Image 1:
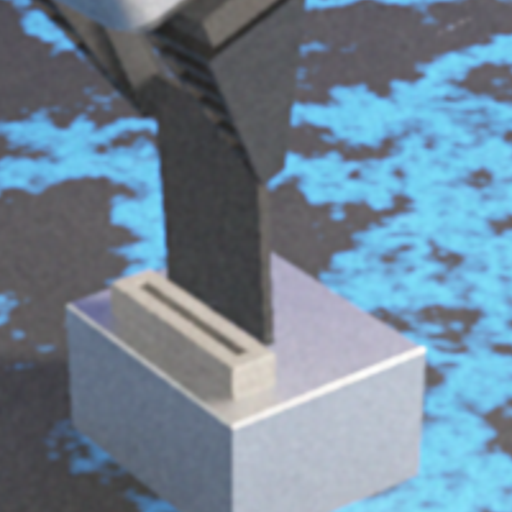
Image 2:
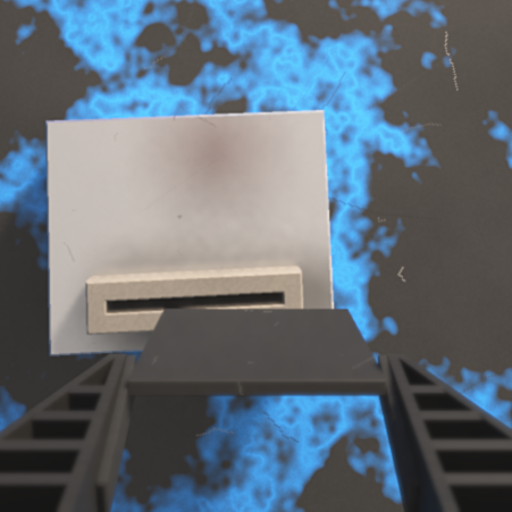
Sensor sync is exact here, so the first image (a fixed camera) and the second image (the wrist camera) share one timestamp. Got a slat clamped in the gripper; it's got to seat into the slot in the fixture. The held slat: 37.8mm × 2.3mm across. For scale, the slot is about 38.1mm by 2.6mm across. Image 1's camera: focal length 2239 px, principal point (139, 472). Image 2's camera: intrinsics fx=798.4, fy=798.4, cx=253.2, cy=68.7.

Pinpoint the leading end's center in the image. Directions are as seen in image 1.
(219, 311)

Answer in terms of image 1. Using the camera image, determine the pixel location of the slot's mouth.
(190, 317)

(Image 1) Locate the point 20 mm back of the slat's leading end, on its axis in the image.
(214, 227)

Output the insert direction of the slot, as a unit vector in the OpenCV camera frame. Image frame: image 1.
[0.03, 0.82, 0.56]

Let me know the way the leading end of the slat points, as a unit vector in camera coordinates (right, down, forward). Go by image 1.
[0.07, 0.84, 0.54]

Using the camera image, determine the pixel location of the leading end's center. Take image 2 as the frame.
(256, 313)

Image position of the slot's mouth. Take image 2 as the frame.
(195, 303)

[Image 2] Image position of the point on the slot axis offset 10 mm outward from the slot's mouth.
(193, 312)

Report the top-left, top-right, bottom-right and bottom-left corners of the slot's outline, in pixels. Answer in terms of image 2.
(105, 301), (283, 292), (283, 304), (106, 313)

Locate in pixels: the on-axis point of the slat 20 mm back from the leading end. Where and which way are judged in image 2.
(256, 338)

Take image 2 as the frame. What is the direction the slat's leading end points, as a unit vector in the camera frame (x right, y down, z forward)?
[0.00, 0.08, 1.00]

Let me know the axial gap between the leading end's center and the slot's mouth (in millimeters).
8

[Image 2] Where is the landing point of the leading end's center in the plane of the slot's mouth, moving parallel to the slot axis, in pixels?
(254, 306)

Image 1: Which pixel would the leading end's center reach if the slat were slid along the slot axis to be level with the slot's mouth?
(219, 343)

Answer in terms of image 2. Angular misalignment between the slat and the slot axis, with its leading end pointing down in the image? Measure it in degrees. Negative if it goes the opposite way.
-1

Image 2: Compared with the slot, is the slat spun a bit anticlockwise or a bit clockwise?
clockwise

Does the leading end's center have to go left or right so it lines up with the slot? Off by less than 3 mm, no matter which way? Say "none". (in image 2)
Left

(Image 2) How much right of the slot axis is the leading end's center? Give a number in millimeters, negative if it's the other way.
13

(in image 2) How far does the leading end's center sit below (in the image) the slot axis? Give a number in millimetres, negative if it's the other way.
1

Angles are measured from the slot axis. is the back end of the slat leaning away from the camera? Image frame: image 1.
yes

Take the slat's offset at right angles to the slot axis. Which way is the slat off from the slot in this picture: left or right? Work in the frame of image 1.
right

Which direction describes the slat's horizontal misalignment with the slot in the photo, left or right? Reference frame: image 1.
Right
